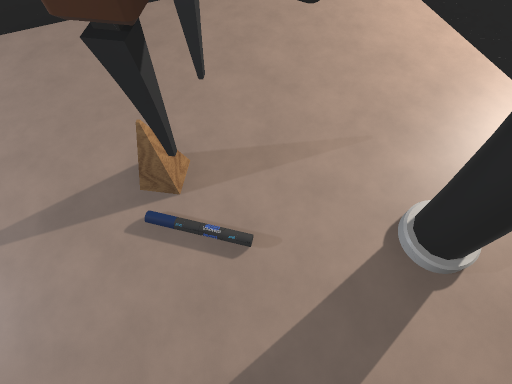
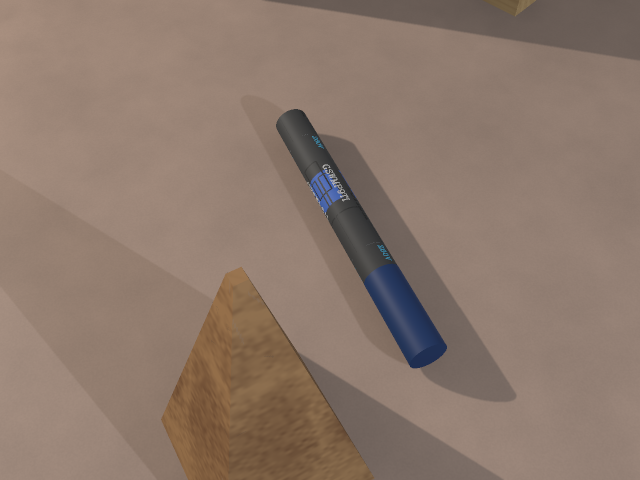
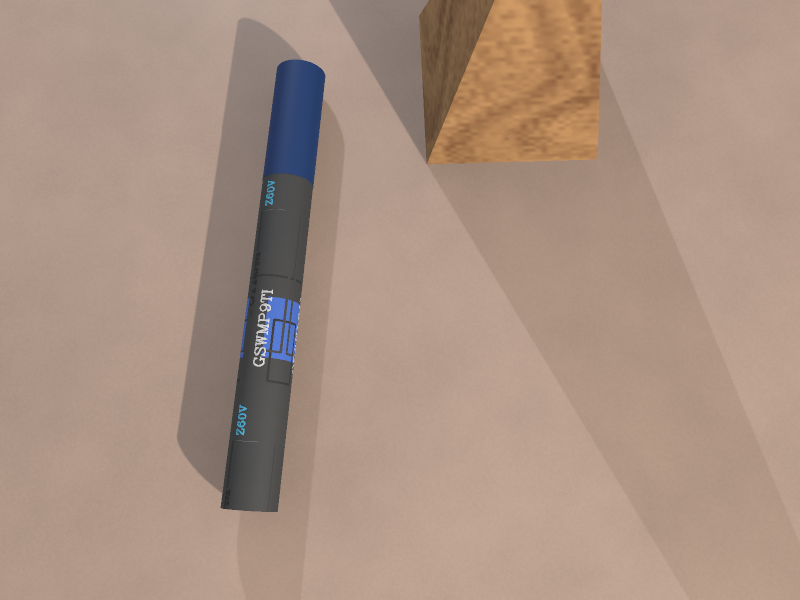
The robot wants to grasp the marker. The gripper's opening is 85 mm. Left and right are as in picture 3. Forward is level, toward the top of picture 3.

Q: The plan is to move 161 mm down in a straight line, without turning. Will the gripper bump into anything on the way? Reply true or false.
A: true
